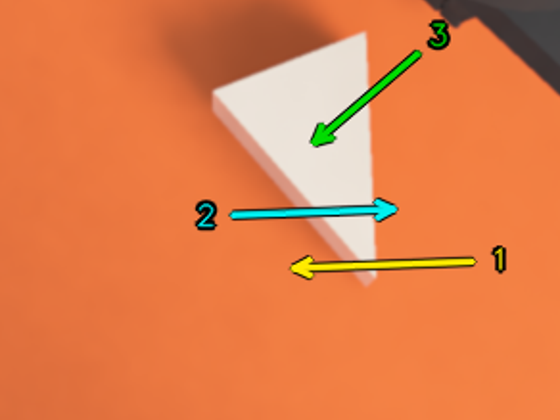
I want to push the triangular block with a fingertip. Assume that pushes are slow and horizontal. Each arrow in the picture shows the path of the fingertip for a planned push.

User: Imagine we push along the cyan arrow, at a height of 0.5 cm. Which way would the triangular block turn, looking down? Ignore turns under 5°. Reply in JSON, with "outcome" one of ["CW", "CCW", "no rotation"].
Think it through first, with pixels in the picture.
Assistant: The push goes from [233, 215] to [392, 209].
In the picture, it goes mostly right.
The center of mass is at [314, 142]. Projected to the push's height, it's at [312, 148].
The push's line passes below the center of mass.
Pushing right, below the center of mass, turns it counterclockwise.
Answer: {"outcome": "CCW"}
